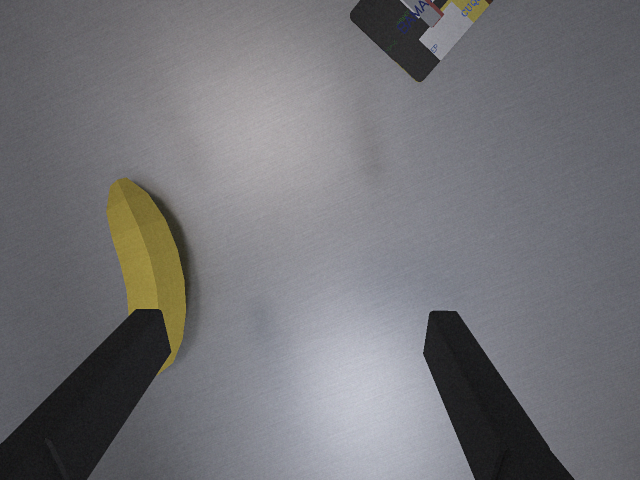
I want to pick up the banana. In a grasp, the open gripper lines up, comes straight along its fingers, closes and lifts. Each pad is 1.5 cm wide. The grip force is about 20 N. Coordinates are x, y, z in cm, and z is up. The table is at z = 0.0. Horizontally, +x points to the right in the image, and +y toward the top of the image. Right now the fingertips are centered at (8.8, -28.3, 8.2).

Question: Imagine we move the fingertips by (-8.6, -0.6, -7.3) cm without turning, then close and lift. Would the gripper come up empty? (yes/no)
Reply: no
